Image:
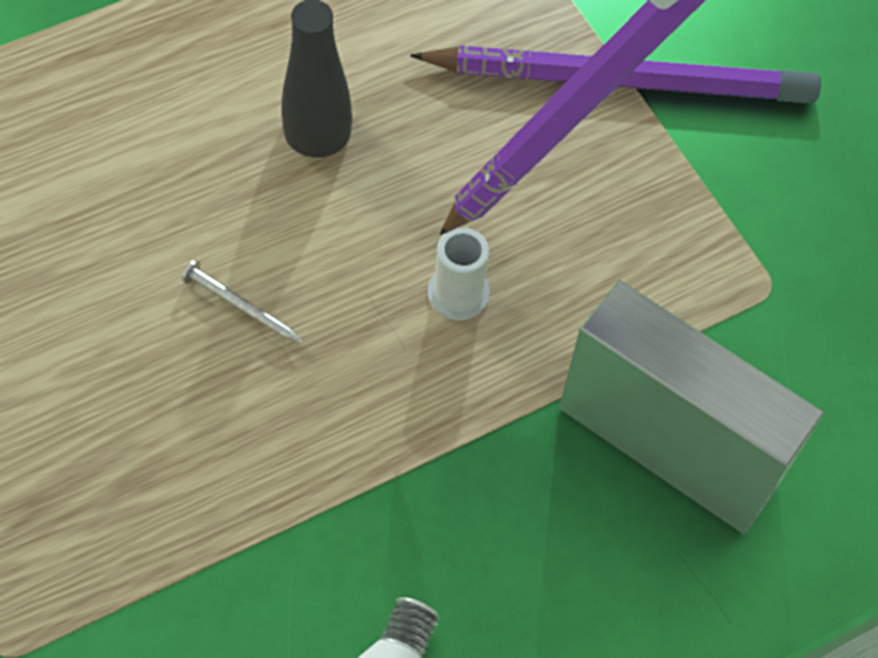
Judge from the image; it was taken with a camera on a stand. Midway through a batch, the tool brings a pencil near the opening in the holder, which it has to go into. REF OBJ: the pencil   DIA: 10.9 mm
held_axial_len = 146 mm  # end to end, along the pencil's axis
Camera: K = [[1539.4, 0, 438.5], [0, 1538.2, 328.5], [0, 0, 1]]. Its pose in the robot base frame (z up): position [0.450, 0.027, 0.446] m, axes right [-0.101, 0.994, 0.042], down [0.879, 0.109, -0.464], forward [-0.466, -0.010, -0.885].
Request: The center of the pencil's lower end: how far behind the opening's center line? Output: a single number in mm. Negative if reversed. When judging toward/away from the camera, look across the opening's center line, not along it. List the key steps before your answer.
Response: Lower end at x=441, y=233, opening at x=463, y=249
Gap along the axis ≈ 7.3 mm
Pushed straight in, it lands at x=440, y=245
Its miss has a component of 1.3 px away from the viewer
Scale that way ≈ 2.72 px/mm
Offset = 1.3 / 2.72 = 0.5 mm
Answer: +0.5

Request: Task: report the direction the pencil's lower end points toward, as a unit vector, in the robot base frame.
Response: [0.08, -0.44, -0.89]

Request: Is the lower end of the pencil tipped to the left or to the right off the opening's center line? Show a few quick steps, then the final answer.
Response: Lower end at x=441, y=233
50 mm back along its center line: x=526, y=149
If it were straight, that would be at x=448, y=142
The difference has a component of 78.2 px to the right
At about 3.51 px/mm, that's 78.2 / 3.51 = 22.3 mm
Its top leans asin(22.3 / 50) = 26° that way, so its lower end points to the left
Answer: Left

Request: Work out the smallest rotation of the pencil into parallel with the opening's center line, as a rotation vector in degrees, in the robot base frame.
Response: [26, 5, 0]

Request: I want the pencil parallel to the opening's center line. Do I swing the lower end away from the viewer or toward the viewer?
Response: Away

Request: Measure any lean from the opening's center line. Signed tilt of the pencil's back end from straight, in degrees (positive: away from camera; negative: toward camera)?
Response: +5°

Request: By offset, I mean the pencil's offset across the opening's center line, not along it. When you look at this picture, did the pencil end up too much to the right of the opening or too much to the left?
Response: left

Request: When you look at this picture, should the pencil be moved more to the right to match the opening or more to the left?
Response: right

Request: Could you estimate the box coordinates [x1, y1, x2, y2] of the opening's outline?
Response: [444, 233, 482, 265]

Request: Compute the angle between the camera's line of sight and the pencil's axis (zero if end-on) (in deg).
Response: 44 degrees

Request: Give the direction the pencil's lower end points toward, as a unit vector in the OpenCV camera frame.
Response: [-0.49, 0.44, 0.75]

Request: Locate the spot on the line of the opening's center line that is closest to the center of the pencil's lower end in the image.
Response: x=464, y=237
